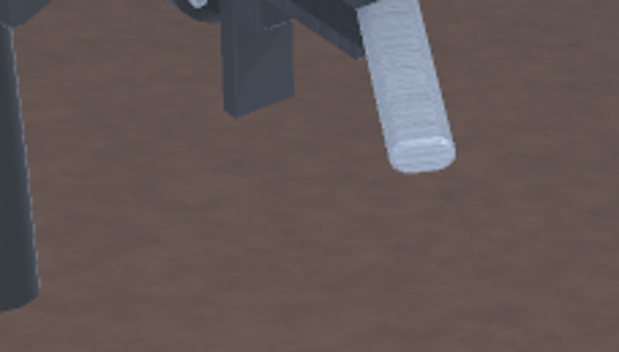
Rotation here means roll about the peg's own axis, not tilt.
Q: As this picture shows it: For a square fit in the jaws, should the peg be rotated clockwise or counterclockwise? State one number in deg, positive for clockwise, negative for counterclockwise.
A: 7.9
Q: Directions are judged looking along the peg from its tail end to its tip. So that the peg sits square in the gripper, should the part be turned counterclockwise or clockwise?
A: Counterclockwise
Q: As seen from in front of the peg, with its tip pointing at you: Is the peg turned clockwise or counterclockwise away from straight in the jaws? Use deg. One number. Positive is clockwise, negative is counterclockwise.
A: -7.9
